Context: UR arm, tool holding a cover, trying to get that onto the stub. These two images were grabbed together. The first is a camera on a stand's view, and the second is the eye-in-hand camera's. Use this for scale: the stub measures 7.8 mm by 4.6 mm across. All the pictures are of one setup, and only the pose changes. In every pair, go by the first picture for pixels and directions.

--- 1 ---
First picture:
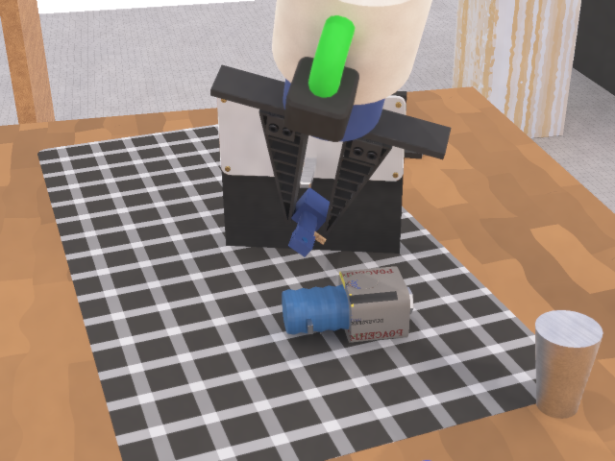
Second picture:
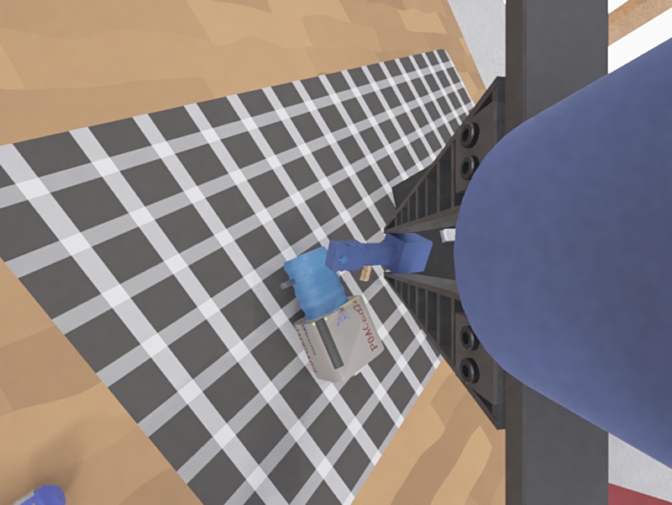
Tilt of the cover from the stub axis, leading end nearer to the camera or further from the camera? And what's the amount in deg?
nearer, 1°

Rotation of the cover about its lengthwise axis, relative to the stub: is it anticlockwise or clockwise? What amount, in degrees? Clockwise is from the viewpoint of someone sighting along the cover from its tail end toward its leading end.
clockwise, 36°

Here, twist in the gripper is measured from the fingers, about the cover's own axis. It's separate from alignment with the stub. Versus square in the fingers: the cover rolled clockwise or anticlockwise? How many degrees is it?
clockwise, 24°

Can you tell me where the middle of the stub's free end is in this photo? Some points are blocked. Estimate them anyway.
(305, 185)

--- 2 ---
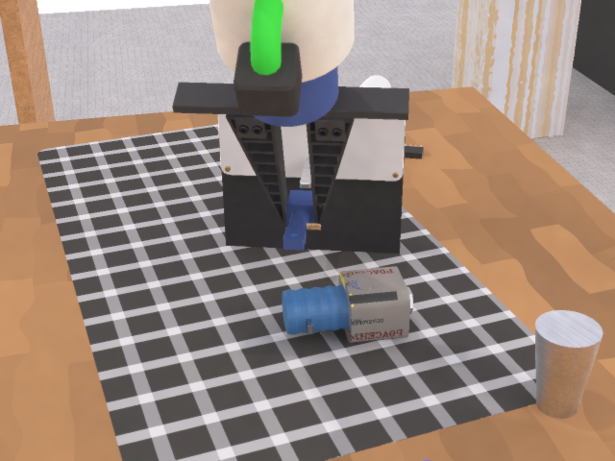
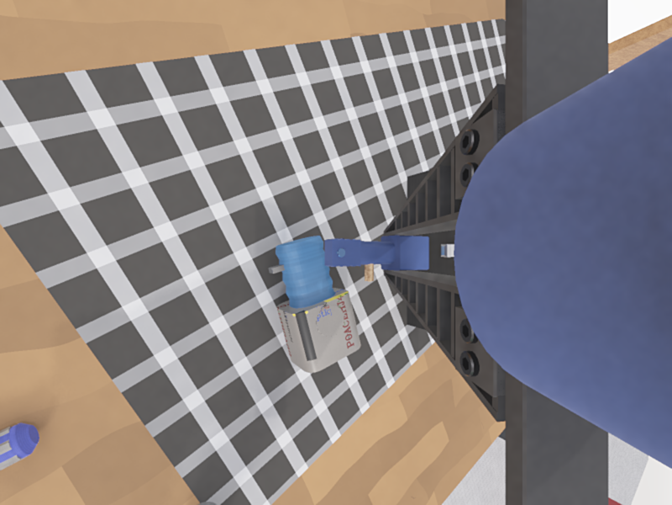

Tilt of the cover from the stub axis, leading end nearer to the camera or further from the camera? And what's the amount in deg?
0°

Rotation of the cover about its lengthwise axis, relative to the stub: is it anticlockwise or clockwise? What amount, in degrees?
0°

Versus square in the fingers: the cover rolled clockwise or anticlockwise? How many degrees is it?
0°

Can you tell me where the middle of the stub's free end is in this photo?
(305, 185)

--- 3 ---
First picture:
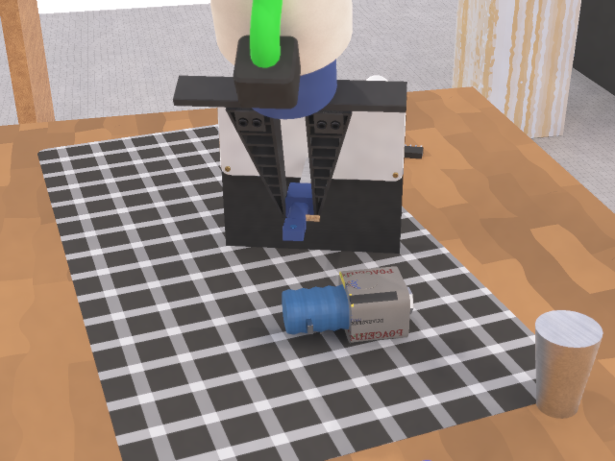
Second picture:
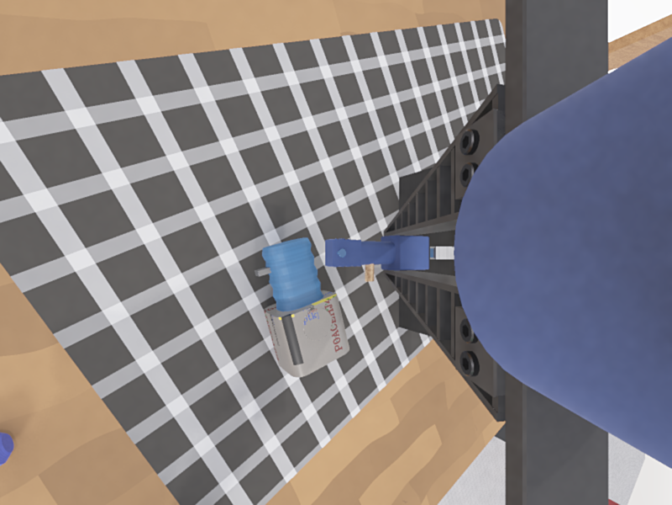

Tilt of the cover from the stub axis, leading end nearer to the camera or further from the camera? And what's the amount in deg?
0°

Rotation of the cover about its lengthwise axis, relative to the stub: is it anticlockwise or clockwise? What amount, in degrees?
0°

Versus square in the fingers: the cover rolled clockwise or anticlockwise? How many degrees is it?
0°

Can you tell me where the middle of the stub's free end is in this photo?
(305, 185)

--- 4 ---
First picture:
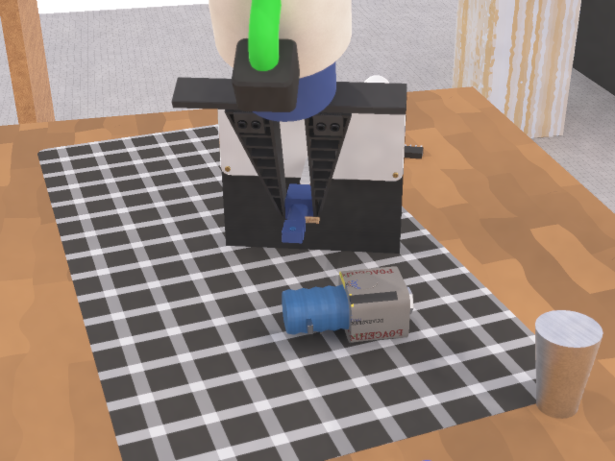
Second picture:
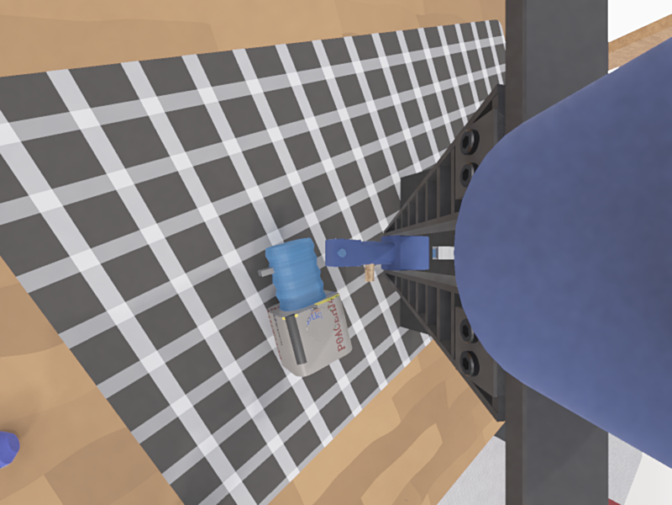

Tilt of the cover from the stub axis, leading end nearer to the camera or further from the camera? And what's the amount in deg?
0°

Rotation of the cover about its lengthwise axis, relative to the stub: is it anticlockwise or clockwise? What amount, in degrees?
0°

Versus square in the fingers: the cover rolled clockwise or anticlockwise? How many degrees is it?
0°

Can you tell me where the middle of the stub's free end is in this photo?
(305, 185)
